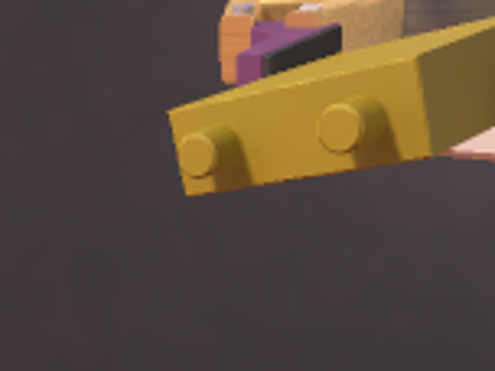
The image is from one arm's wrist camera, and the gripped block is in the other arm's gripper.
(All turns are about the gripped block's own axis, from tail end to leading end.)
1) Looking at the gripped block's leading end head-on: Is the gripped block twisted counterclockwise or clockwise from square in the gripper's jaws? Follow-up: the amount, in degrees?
14° counterclockwise
